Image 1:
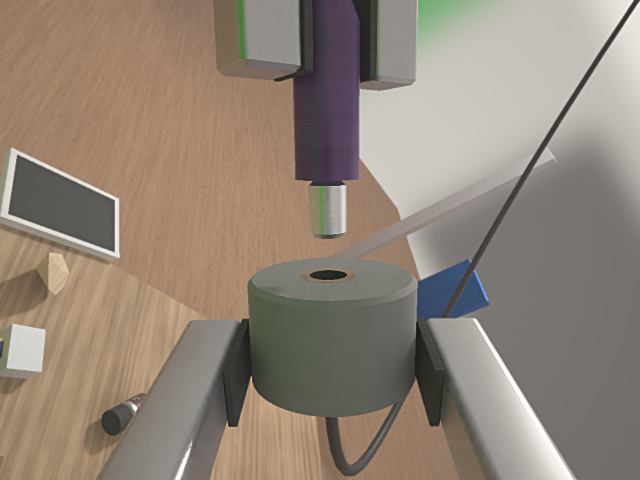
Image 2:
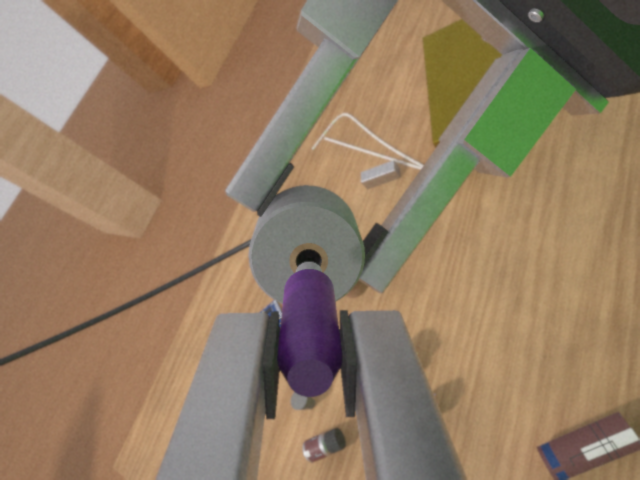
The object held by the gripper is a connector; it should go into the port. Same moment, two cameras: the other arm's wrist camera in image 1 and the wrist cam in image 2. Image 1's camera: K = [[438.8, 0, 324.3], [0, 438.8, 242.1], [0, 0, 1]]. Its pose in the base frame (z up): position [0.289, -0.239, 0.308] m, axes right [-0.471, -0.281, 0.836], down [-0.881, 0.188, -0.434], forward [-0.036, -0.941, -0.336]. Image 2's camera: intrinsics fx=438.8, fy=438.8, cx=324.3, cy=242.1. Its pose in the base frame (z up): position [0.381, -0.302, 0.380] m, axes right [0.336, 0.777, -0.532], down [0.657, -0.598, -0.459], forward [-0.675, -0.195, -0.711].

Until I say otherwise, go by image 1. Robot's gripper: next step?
It's lined up and straight, so slide it straight in.
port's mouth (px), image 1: (328, 275)
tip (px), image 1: (327, 236)
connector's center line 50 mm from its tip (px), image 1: (325, 17)
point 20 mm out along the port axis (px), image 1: (327, 194)
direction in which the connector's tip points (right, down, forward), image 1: [0.01, 0.98, 0.19]
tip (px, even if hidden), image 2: (308, 272)
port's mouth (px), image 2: (308, 261)
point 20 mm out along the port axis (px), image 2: (309, 286)
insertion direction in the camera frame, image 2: [-0.04, -0.36, 0.93]
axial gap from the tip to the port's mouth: 9.8 mm
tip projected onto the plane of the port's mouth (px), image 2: (308, 261)
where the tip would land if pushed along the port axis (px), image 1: (328, 275)
